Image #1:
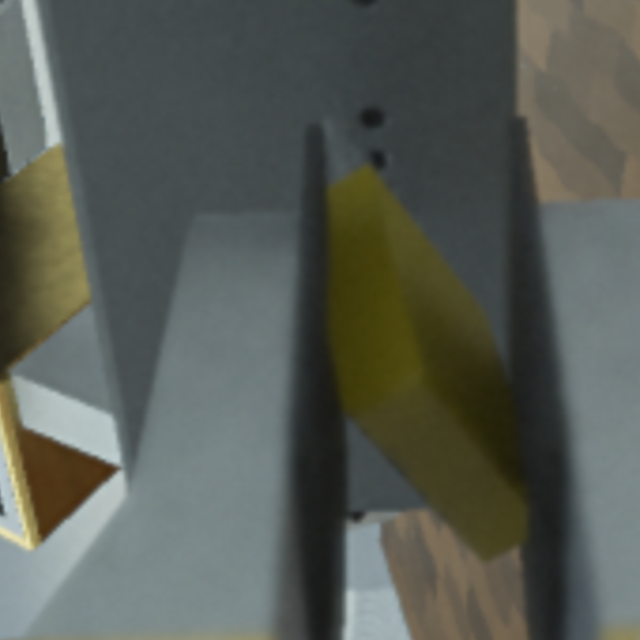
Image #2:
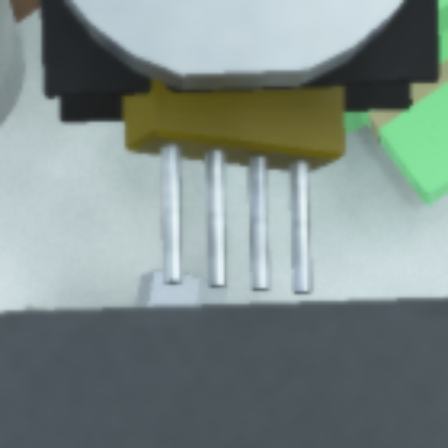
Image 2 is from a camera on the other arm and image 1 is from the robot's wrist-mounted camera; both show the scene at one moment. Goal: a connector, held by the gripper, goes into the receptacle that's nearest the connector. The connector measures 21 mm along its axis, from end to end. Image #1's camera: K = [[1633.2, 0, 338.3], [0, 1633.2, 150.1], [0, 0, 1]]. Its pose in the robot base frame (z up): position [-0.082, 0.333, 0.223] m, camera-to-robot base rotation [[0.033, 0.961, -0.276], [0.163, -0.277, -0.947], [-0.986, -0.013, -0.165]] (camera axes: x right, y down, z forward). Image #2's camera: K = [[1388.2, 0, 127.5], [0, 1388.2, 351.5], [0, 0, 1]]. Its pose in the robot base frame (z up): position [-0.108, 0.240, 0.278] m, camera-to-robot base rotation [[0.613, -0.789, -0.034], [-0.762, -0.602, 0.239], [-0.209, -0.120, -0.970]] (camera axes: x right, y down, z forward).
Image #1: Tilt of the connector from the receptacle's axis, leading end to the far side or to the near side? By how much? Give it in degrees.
0°

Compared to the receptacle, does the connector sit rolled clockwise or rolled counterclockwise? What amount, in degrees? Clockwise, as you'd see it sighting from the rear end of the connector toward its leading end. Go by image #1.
Counterclockwise, 28°

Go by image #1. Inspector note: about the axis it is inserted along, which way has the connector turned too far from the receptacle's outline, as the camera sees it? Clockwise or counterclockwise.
counterclockwise

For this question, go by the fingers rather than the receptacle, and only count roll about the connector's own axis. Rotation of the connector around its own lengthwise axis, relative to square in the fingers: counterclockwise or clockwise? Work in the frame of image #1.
Counterclockwise

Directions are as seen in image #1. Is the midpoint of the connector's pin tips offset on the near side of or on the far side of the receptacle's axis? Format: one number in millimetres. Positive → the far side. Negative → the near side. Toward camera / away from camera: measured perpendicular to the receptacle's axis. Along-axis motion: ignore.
-1.4

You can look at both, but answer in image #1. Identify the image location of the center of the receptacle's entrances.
(376, 182)

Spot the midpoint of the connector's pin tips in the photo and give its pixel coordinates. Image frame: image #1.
(373, 172)

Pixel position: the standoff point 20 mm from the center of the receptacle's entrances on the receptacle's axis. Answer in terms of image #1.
(377, 464)

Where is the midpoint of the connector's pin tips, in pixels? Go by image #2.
(239, 287)

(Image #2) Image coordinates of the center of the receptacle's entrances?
(266, 306)

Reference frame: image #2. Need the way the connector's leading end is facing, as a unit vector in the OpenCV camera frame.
[0.01, 0.99, -0.13]

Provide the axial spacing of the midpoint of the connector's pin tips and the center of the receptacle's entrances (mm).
1.0 mm

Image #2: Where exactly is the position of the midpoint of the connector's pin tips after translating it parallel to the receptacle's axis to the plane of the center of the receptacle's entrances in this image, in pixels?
(239, 307)

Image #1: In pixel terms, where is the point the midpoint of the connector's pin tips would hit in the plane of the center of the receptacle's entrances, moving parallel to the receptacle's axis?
(373, 160)
